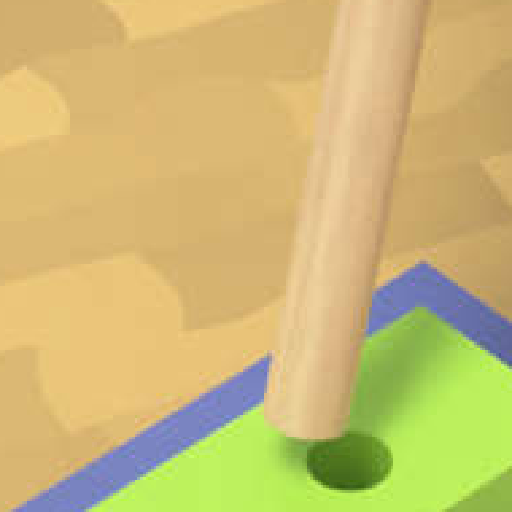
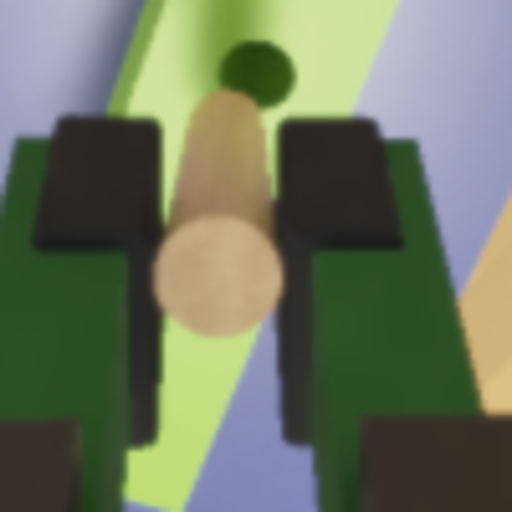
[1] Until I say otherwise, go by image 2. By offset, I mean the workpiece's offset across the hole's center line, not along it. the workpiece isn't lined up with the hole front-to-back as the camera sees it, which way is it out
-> back, away from the camera
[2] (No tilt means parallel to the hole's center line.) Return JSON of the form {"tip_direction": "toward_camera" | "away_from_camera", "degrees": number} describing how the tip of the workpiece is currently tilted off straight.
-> {"tip_direction": "away_from_camera", "degrees": 18.4}
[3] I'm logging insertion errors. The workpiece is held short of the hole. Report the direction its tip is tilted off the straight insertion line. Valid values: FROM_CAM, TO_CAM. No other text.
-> FROM_CAM
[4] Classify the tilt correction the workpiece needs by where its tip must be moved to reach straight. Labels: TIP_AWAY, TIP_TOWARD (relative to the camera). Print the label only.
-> TIP_TOWARD
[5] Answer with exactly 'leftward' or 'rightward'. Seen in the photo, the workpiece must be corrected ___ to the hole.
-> rightward
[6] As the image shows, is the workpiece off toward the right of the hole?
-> No
